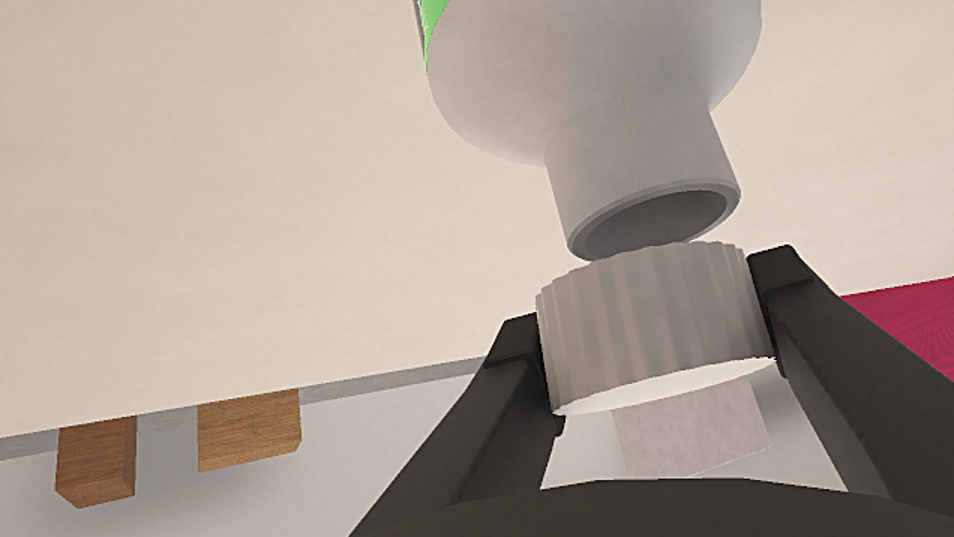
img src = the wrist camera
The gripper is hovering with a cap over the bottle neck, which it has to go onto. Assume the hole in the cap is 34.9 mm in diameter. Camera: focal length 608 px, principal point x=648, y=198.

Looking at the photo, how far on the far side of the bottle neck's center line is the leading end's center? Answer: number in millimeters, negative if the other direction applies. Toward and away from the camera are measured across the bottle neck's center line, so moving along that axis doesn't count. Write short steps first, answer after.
Leading end at x=641, y=281, bottle neck at x=656, y=226
Gap along the axis ≈ 8.2 mm
Pushed straight on, it lands at x=629, y=243
Its miss has a component of 7.2 px away from the camera
Scale that way ≈ 1.74 px/mm
Offset = 7.2 / 1.74 = 4.1 mm
Answer: 4.1
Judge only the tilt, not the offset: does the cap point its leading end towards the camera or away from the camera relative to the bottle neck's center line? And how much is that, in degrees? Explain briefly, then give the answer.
If it were straight, the cap would be seen about 75° from end-on
It's seen about 75° from end-on
Its rear end leans 75 - 75 = 0°
Answer: 0°
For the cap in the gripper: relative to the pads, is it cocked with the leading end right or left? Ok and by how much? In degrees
0°
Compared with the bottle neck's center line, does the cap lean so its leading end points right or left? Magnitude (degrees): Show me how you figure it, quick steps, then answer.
Leading end at x=641, y=281
10 mm back along its center line: x=653, y=333
If it were straight, that would be at x=657, y=332
The difference has a component of 4.0 px left
At about 5.43 px/mm, that's 4.0 / 5.43 = 0.7 mm
Its rear end leans asin(0.7 / 10) = 4° that way, so its leading end points right
Answer: Right, 4°
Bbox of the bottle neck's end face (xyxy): [572, 183, 738, 262]
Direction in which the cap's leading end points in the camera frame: [-0.22, -0.90, 0.38]
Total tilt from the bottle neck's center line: 4°
